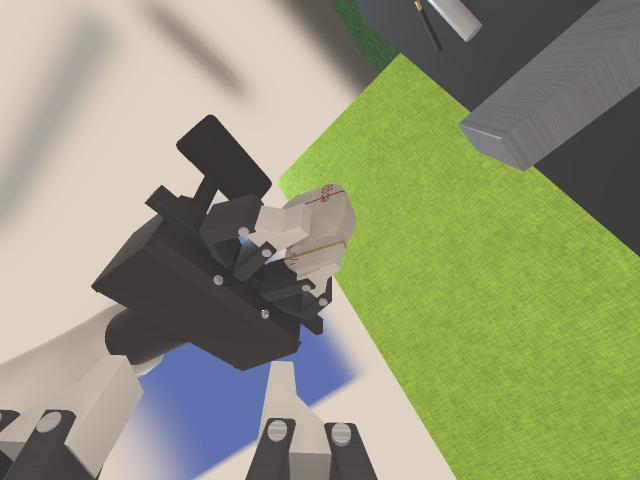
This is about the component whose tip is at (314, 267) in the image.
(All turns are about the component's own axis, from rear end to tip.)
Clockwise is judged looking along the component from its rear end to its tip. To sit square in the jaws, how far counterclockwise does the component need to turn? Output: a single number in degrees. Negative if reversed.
-14
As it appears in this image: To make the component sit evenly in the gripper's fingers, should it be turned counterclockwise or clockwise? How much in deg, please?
Counterclockwise, 14°
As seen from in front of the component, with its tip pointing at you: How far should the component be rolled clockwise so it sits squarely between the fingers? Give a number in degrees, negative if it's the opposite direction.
-14
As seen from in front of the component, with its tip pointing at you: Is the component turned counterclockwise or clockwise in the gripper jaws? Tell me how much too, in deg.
Clockwise, 14°
